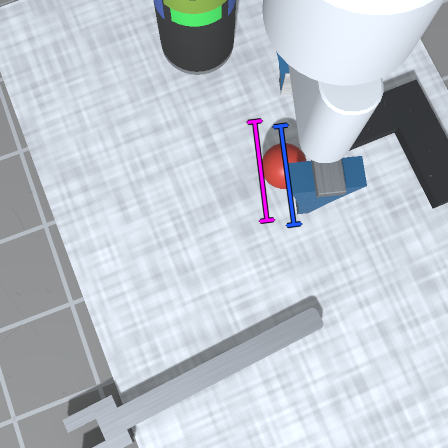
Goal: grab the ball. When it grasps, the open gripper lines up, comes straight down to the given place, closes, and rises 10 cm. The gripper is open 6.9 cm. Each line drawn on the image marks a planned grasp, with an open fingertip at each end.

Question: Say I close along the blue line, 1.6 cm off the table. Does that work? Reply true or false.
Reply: true
